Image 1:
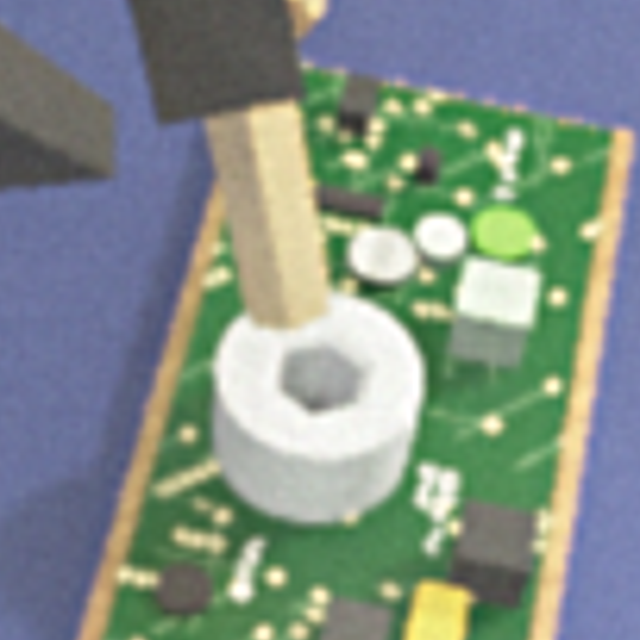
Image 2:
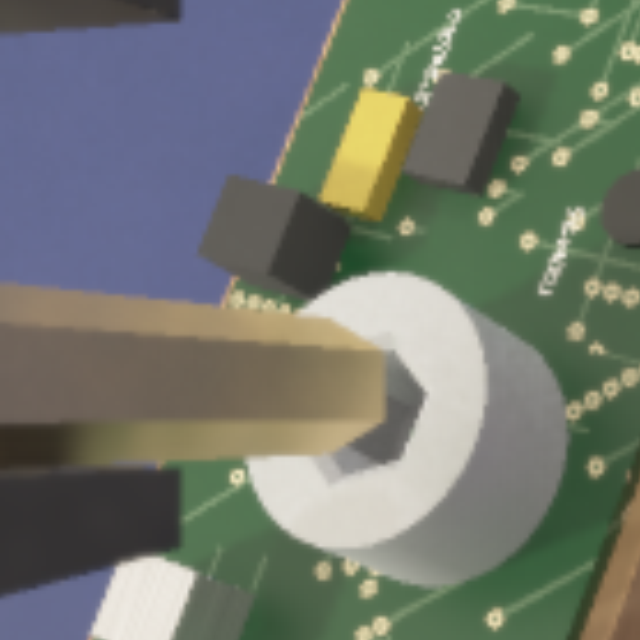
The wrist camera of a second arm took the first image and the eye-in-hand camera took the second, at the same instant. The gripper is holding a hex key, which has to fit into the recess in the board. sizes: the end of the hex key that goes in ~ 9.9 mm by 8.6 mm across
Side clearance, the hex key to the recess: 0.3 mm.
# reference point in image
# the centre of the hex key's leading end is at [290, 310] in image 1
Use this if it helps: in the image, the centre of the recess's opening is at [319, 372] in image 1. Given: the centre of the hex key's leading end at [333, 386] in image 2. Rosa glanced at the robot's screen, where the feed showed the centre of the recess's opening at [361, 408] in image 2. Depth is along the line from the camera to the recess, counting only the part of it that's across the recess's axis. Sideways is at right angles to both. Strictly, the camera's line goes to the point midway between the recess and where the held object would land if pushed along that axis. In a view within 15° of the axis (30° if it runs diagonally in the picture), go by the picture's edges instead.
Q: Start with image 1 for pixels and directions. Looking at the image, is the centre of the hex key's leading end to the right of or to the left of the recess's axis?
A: left
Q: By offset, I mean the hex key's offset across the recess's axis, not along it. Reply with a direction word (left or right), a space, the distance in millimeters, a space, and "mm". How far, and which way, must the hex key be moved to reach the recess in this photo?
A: right 4.0 mm
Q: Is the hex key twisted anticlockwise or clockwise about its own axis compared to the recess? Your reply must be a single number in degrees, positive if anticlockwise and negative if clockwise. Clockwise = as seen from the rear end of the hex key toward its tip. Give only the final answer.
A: 16
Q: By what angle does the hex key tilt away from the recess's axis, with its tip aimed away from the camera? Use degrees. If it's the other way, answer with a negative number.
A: -15
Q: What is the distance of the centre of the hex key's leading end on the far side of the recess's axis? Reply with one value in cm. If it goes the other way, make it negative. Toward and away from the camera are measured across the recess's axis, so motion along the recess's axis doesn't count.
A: 0.05
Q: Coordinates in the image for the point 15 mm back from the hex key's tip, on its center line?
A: [265, 187]
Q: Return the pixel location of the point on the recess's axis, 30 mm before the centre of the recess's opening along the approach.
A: [347, 181]
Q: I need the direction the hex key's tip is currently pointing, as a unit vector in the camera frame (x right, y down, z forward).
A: [0.15, 0.69, 0.71]
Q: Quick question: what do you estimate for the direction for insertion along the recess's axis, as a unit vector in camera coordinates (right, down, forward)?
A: [-0.09, 0.48, 0.87]
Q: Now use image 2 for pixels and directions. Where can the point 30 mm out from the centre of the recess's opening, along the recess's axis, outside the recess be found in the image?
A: [111, 277]
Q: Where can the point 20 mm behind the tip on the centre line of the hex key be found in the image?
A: [210, 382]
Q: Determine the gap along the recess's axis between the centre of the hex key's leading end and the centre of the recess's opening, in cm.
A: 0.92
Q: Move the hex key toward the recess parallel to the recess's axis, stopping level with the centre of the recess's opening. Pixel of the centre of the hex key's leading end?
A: [400, 422]
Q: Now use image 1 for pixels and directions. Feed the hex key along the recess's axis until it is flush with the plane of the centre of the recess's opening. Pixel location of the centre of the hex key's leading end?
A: [283, 364]
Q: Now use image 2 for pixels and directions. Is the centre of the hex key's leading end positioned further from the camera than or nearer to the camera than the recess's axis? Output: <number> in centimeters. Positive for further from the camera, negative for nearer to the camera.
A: -0.40
